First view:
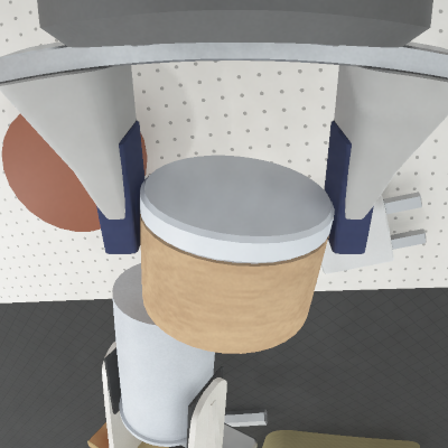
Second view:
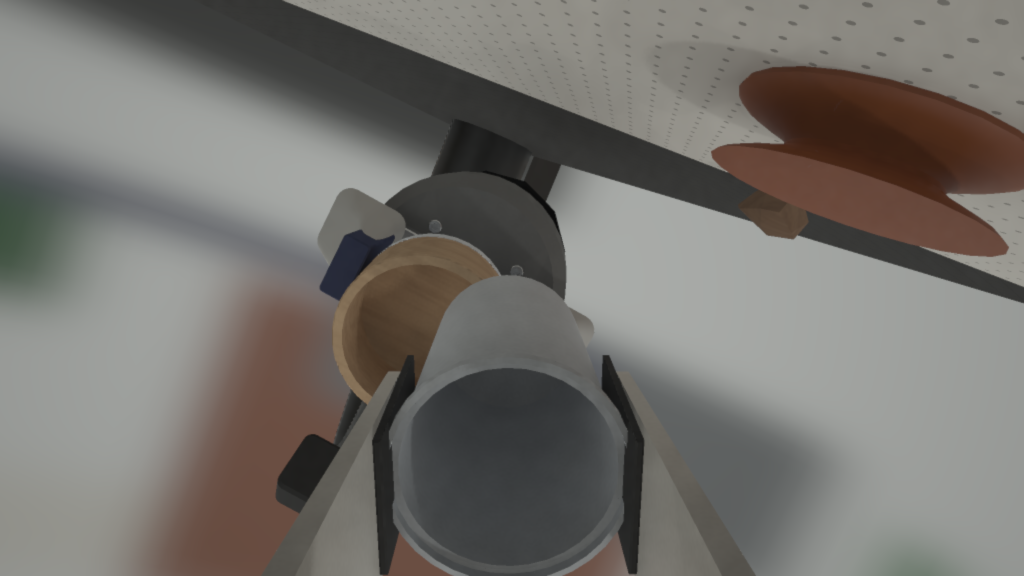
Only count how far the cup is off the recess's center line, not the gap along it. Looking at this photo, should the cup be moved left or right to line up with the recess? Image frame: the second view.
It should be moved left.

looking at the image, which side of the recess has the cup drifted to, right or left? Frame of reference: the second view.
right

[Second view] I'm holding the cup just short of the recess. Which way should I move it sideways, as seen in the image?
Left.

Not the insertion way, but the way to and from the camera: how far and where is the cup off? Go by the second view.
7.7 mm too close to the camera

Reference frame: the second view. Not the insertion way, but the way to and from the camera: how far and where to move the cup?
7.7 mm farther from the camera

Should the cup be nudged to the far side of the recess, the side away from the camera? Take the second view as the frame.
Yes
